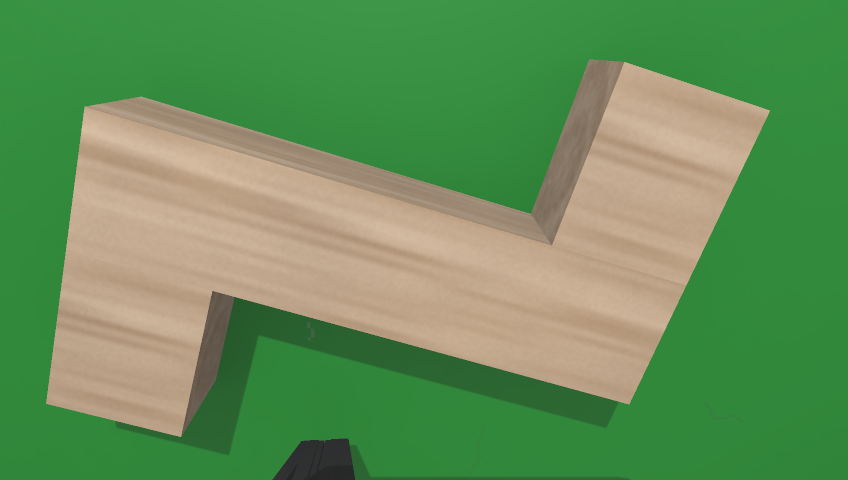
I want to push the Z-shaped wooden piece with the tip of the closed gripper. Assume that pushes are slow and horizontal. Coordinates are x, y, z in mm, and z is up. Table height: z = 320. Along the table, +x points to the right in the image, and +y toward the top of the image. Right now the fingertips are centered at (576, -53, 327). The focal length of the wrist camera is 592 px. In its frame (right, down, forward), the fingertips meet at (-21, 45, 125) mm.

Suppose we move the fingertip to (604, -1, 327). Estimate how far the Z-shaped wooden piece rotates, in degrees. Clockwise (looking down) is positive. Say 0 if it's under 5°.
-22

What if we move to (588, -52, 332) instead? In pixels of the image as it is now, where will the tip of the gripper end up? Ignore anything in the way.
(382, 461)

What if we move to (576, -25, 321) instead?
(323, 319)
